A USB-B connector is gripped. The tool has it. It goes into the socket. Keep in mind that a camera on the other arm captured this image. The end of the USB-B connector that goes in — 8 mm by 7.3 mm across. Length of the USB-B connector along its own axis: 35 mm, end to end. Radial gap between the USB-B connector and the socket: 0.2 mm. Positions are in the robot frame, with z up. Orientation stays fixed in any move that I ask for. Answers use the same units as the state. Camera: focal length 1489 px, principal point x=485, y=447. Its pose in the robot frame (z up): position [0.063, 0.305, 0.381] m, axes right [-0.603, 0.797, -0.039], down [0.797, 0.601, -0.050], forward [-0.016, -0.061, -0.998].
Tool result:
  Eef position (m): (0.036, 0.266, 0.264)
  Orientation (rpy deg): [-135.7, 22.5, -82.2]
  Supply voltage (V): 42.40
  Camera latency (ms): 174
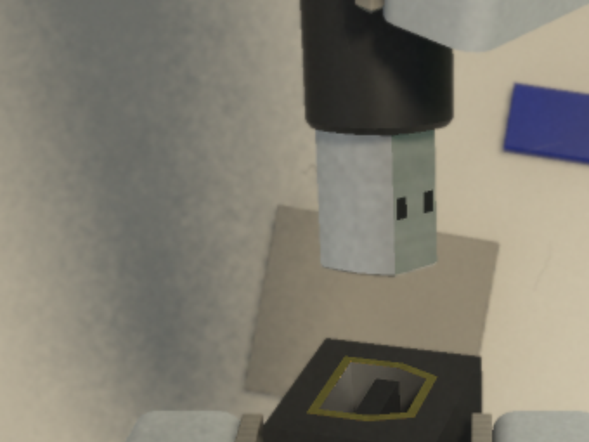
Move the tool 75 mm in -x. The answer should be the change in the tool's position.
(-0.075, 0.000, 0.000)
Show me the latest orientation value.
[-135.7, 22.5, -82.2]
